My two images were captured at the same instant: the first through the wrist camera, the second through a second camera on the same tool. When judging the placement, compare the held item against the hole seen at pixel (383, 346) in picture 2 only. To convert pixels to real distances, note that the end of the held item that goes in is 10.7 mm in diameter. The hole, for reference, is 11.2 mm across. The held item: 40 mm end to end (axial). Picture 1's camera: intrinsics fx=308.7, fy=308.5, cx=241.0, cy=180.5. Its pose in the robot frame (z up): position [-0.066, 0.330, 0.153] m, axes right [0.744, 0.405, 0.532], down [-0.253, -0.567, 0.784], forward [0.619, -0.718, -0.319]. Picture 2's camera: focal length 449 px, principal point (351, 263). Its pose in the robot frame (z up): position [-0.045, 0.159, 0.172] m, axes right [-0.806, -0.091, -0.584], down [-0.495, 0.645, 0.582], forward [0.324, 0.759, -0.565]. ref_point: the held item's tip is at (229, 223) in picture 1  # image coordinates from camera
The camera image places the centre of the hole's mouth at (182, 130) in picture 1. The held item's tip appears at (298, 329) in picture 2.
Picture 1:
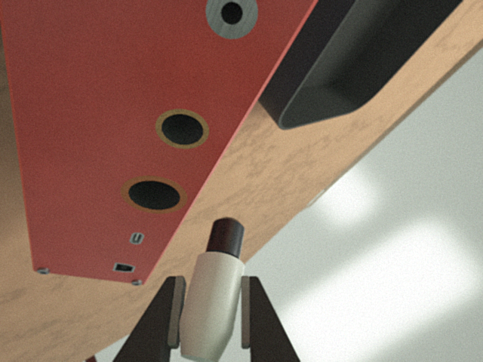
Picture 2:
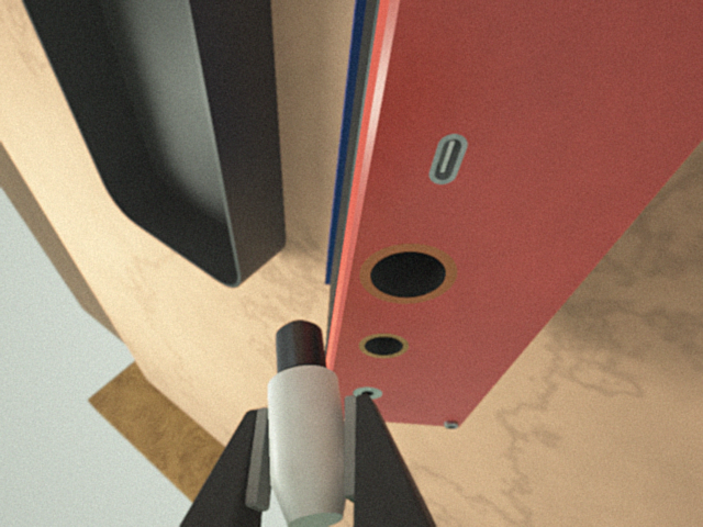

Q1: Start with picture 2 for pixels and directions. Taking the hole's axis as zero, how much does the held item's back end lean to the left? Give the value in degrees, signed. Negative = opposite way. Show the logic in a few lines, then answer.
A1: Leading end at (298, 329)
30 mm back along its center line: (310, 462)
If it were straight, that would be at (281, 467)
The difference has a component of 29.5 px to the right
At about 5.39 px/mm, that's 29.5 / 5.39 = 5.5 mm
Its back end leans asin(5.5 / 30) = 11° that way, so its leading end points to the left
Answer: -11
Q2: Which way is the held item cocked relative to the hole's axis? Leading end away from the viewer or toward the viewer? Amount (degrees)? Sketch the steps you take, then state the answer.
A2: If it were straight, the held item would be seen about 59° from end-on
It's seen about 54° from end-on
Its back end leans 59 - 54 = 5° toward the viewer, so its leading end points away from the viewer
Answer: away, 5°
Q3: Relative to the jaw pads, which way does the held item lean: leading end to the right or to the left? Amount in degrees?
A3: left, 10°
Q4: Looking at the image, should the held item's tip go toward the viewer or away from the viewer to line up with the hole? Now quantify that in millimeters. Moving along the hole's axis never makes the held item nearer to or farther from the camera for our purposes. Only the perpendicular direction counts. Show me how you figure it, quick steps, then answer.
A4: Picture 2: leading end at (298, 329), hole at (383, 346)
Picture 1: leading end at (229, 223), hole at (182, 130)
Let g be the gap along the axis, d the offset away from picture 2's camera, and s the offset to the right in picture 2
s ≈ -22.0 mm
In picture 2 it looks -3.8 mm out along the axis: 0.87 g + 0.49 d + 0.05 s = -3.8
In picture 1 it looks 27.5 mm out along the axis: 0.68 g - 0.73 d - 0.08 s = 27.5
Solving: g = 11.0 mm, d = -25.0 mm
Answer: away, 25.0 mm
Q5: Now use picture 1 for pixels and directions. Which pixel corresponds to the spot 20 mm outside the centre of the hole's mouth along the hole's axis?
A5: (174, 189)
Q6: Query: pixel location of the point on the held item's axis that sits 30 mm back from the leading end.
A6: (208, 318)
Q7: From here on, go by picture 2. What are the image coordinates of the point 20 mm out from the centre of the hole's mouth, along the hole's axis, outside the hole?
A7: (384, 414)
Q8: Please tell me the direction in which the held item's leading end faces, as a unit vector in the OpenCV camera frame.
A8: [-0.15, -0.72, 0.68]
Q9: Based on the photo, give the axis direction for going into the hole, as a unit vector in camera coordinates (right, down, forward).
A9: [0.03, -0.77, 0.64]
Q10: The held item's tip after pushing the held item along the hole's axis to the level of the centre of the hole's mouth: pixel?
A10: (303, 291)
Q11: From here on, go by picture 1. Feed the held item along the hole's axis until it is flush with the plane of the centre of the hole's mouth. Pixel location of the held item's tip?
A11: (229, 196)
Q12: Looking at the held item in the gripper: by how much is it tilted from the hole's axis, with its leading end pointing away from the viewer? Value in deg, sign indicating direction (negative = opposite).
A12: -2
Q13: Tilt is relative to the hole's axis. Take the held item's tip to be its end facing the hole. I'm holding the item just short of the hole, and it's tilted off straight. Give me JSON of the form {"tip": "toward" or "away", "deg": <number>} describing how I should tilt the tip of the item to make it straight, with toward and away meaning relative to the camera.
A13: {"tip": "away", "deg": 2}
